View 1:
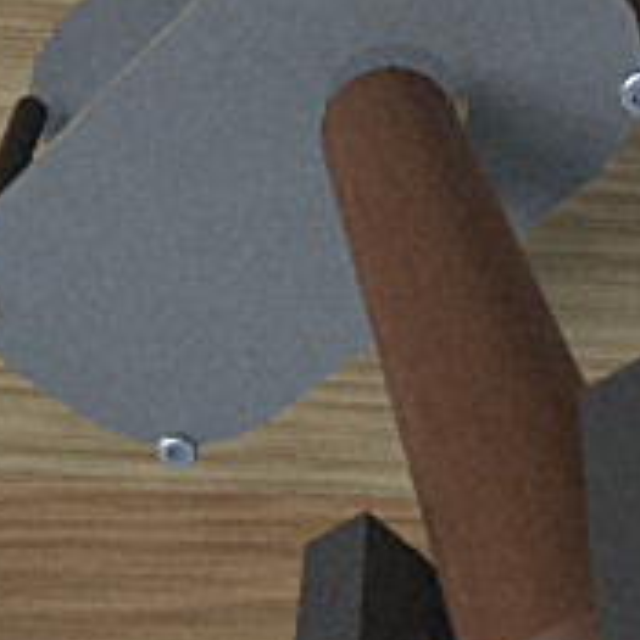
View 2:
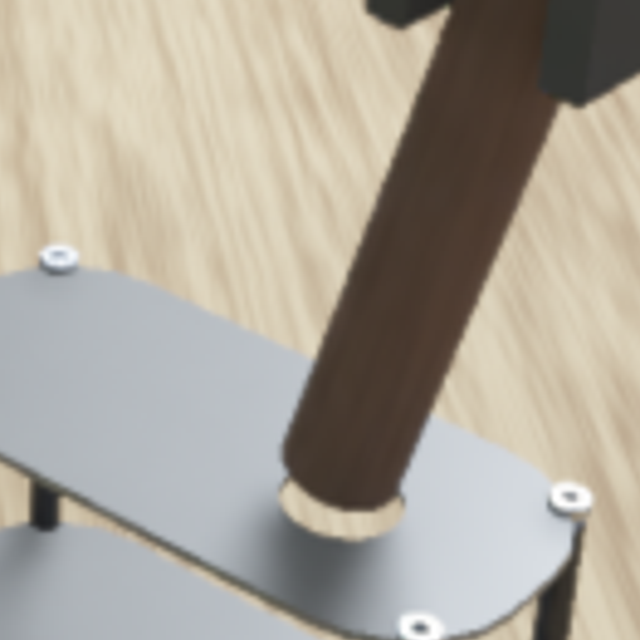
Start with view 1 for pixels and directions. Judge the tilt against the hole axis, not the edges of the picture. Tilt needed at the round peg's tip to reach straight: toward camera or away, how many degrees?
Toward, 10°

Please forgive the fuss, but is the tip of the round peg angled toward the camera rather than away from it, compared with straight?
No

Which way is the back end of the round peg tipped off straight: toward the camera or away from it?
The back end is tipped toward the camera.

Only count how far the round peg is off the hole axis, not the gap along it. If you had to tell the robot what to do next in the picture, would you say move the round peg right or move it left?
I'd say move it right.

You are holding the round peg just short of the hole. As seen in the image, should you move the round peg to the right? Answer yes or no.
Yes

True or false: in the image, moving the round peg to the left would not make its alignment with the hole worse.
False

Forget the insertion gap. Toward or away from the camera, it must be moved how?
Toward the camera

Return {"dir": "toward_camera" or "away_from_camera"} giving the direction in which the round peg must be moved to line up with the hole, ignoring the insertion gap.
{"dir": "toward_camera"}

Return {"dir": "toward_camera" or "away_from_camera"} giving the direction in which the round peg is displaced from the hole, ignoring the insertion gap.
{"dir": "away_from_camera"}

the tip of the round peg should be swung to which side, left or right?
right

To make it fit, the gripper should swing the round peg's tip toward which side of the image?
Right
